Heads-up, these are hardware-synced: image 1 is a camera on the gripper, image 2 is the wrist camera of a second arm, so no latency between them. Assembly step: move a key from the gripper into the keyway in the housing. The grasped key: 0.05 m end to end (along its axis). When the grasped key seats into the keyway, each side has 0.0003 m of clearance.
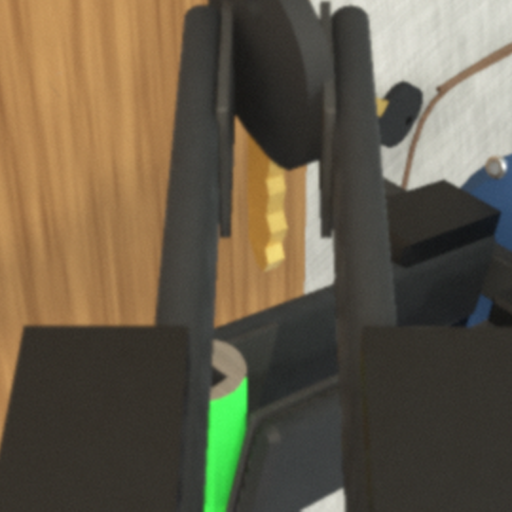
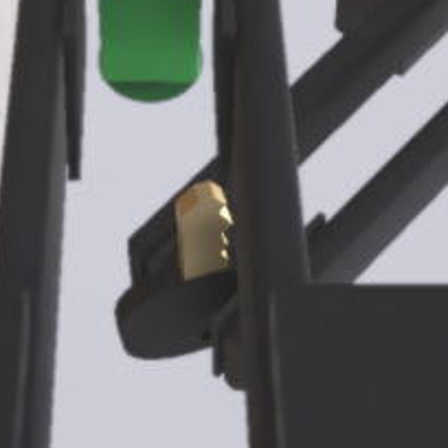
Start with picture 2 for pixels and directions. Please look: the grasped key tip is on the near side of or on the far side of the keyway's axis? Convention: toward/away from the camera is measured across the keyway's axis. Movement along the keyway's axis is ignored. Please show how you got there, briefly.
Picture 2: leading end at (204, 191), keyway at (150, 58)
Picture 1: leading end at (267, 264), keyway at (203, 369)
Let g be the gap along the axis, d the offset away from picture 2's camera, and s the offset to the right in picture 2
s ≈ 7.0 mm
In picture 2 it looks 17.1 mm out along the axis: 0.57 g - 0.82 d + 0.03 s = 17.1
In picture 1 it looks 9.2 mm across the axis (right is positive): -0.72 d + 0.69 s = 9.2
Solving: g = 20.9 mm, d = -6.1 mm
So: Near side
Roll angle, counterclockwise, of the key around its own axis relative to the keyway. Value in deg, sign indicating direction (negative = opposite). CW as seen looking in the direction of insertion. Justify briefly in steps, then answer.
Across its leading end, its midline runs from (196, 193) to (211, 188)
Matched to the keyway, that would run from (196, 191) to (212, 191)
So it's rolled about 18° clockwise
So: -18
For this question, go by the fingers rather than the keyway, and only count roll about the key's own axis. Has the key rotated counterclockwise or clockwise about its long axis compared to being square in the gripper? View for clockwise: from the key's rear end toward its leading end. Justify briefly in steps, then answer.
Across its leading end, its midline runs from (196, 193) to (211, 188)
Square in the fingers, that would run from (198, 196) to (209, 185)
So it's rolled about 29° counterclockwise
So: Counterclockwise
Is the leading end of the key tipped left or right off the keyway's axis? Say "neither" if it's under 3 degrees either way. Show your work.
Leading end at (204, 191)
30 mm back along its center line: (205, 285)
If it were straight, that would be at (199, 296)
The difference has a component of 6.3 px right
At about 6.96 px/mm, that's 6.3 / 6.96 = 0.9 mm
Its rear end leans asin(0.9 / 30) = 2° that way, so its leading end points left
So: neither
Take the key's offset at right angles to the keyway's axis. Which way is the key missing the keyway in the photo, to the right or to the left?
It's missing it to the right.
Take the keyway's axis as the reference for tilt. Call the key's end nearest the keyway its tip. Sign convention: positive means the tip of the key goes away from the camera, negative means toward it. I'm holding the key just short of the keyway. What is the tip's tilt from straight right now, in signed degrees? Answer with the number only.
-3
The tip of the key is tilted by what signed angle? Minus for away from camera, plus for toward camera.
+3°
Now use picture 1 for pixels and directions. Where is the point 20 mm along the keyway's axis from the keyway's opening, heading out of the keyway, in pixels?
(202, 267)
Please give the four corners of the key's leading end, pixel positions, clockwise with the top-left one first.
(256, 263), (271, 257), (278, 266), (263, 272)
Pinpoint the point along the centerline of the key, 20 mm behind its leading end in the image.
(267, 156)
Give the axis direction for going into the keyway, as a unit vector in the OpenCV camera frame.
[-0.02, 0.84, 0.54]
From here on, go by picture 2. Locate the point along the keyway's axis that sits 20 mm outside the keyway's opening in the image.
(151, 145)
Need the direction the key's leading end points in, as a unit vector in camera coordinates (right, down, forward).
[-0.04, -0.56, -0.82]
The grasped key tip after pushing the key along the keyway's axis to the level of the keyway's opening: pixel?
(208, 101)
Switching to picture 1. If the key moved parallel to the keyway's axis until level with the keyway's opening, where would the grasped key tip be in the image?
(264, 372)
